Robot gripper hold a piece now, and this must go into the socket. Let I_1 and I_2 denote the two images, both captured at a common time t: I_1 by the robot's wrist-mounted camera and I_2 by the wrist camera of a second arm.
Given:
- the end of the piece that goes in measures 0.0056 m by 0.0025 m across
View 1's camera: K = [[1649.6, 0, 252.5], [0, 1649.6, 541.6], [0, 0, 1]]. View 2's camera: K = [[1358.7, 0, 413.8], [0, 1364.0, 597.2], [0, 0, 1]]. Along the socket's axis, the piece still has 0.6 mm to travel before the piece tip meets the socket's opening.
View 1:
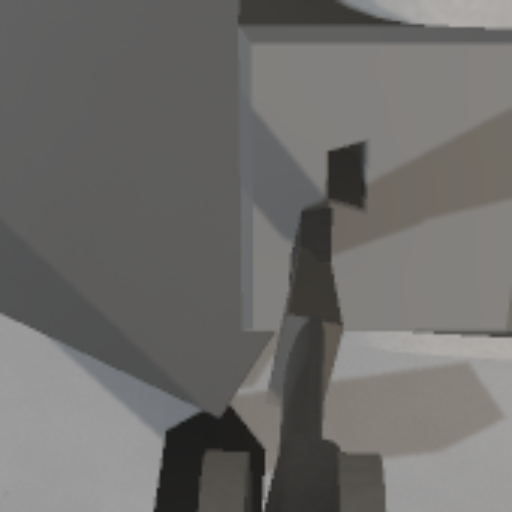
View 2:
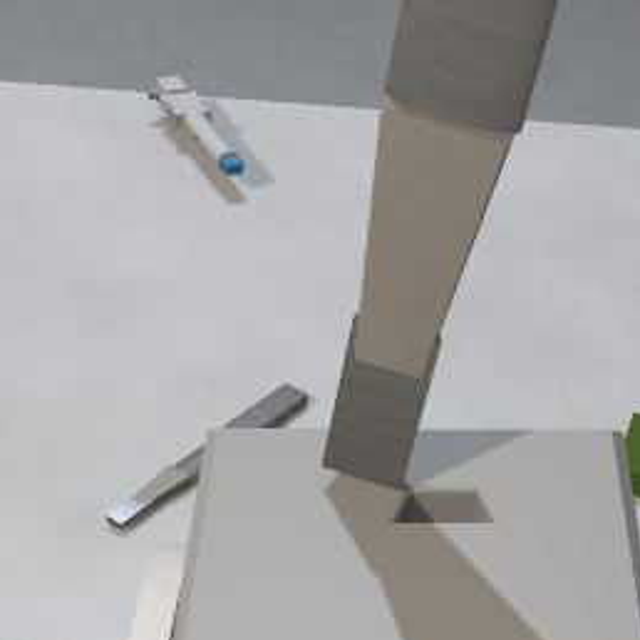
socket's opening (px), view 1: [346, 176]
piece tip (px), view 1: [310, 233]
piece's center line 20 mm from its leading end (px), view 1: [305, 332]
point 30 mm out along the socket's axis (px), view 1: [356, 405]
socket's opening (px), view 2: [444, 504]
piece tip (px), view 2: [365, 469]
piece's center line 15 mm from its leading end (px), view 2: [412, 277]
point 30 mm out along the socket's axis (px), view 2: [455, 61]
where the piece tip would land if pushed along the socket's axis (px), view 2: [365, 475]
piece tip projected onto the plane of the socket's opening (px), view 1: [310, 230]
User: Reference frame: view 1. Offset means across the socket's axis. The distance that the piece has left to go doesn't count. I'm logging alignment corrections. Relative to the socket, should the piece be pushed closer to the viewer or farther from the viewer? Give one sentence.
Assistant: It should be pushed closer to the viewer.
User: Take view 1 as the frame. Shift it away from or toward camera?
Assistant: Toward
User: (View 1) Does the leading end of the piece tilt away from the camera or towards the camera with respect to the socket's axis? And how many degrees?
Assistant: 12.1° away
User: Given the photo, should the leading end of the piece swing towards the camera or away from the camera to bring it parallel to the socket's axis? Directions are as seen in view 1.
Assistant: towards
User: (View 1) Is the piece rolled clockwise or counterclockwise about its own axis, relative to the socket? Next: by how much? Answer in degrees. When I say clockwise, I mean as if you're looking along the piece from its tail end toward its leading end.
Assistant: 12.2° clockwise
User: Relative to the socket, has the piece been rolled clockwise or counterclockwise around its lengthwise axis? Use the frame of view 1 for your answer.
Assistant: clockwise
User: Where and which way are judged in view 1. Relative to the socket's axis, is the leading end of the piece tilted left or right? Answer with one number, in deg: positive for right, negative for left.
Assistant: +1.2
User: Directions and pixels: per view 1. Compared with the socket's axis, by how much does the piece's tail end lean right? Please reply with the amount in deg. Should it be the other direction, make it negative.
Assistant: -1.2
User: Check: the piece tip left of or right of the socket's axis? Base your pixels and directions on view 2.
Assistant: left
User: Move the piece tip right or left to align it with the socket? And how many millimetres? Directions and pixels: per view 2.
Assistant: 5.3 mm right
